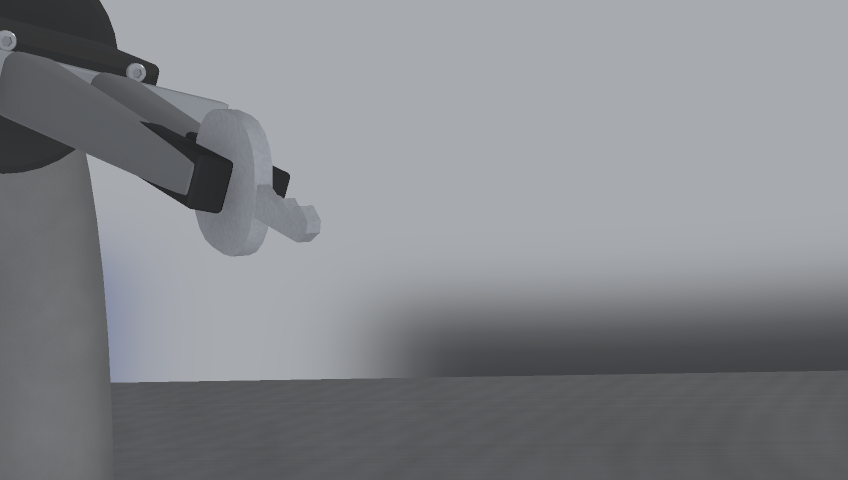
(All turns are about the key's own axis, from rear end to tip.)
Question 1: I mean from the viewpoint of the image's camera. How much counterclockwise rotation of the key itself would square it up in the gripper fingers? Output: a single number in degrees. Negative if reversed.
-12
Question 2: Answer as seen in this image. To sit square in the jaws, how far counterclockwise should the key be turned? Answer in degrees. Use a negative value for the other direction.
-12
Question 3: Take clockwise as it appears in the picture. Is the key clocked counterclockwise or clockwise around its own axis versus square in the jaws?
Counterclockwise
